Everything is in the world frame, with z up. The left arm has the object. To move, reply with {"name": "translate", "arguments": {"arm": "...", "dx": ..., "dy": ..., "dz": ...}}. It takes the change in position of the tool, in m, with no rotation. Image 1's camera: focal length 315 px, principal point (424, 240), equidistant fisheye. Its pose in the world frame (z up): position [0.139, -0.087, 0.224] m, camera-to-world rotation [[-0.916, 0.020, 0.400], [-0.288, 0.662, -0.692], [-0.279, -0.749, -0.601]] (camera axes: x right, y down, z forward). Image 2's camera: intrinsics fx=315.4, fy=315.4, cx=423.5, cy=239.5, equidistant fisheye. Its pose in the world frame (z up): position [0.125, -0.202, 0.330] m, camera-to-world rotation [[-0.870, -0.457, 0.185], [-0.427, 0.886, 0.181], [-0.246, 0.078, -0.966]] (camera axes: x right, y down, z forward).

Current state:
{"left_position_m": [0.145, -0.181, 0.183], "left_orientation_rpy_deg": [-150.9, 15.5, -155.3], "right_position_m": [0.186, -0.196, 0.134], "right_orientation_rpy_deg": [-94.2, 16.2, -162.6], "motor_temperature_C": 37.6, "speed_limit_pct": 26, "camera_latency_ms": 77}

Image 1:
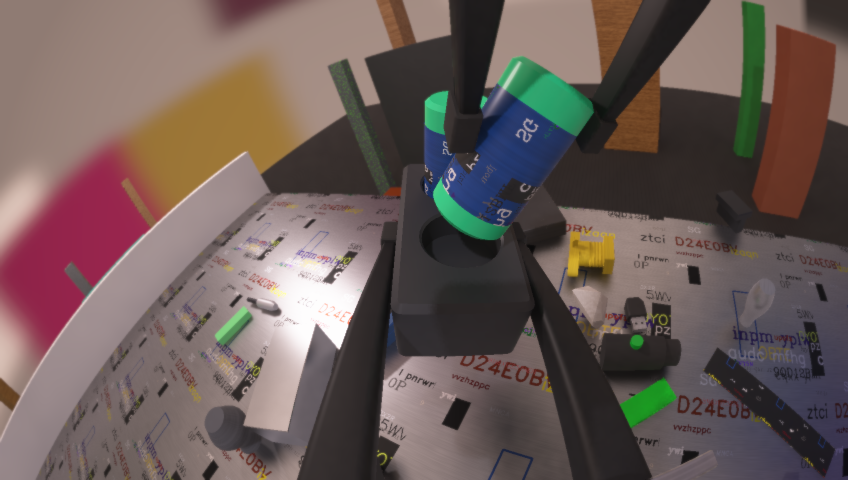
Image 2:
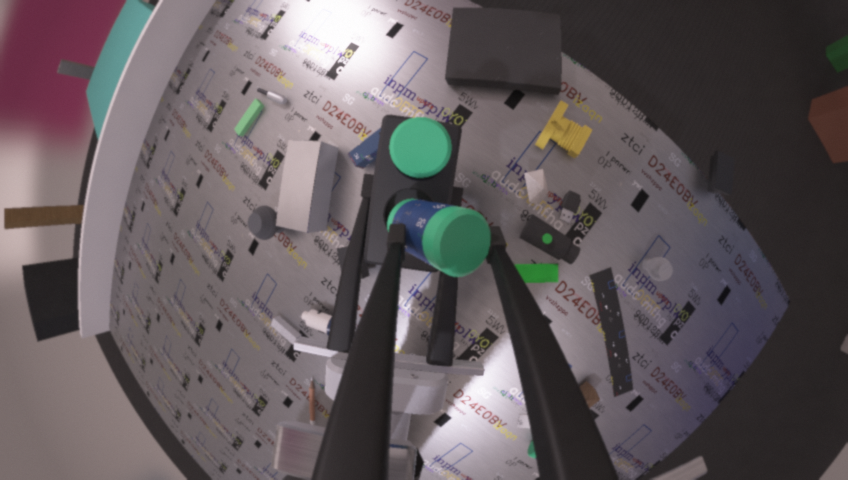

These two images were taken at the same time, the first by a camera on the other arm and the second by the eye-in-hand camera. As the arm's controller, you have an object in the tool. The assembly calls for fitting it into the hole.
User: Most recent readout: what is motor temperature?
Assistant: 37.6 C
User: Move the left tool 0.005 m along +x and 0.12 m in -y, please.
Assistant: {"name": "translate", "arguments": {"arm": "left", "dx": 0.005, "dy": -0.120, "dz": 0.000}}
